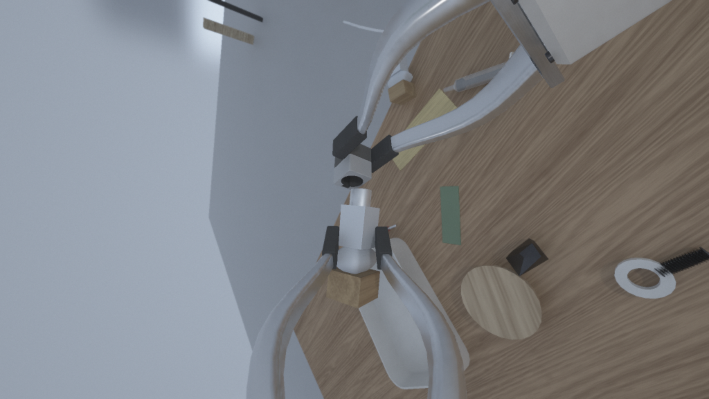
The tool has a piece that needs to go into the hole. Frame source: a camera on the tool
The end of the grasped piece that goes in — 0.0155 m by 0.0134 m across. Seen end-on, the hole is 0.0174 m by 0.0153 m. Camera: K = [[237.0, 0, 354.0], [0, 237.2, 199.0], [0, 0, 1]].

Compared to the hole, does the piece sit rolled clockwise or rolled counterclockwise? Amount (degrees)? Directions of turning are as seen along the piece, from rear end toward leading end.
clockwise, 25°

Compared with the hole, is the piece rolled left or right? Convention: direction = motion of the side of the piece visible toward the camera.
right

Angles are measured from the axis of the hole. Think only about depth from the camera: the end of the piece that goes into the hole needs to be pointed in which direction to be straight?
Away from the camera

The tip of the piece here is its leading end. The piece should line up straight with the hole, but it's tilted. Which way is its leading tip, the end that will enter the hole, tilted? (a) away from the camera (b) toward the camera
b

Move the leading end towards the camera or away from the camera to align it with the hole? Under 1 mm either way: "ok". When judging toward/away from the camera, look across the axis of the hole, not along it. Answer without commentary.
towards

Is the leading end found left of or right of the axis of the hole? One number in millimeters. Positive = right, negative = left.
7.4

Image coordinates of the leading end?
(362, 189)

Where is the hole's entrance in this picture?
(352, 181)

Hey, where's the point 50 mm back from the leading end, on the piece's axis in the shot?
(356, 259)

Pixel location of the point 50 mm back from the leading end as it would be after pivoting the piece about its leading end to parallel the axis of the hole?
(362, 260)

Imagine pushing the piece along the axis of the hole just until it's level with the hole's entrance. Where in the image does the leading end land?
(362, 185)
